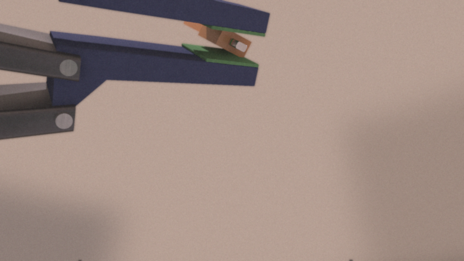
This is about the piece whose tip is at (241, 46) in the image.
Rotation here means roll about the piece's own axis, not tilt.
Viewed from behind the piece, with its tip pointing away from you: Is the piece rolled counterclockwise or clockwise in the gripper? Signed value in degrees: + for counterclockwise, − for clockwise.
18
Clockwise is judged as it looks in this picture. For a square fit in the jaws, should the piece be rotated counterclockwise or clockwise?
counterclockwise
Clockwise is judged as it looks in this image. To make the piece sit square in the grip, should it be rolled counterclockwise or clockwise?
counterclockwise
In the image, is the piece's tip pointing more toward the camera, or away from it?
toward
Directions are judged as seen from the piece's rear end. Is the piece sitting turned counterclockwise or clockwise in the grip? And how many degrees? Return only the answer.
18 deg counterclockwise
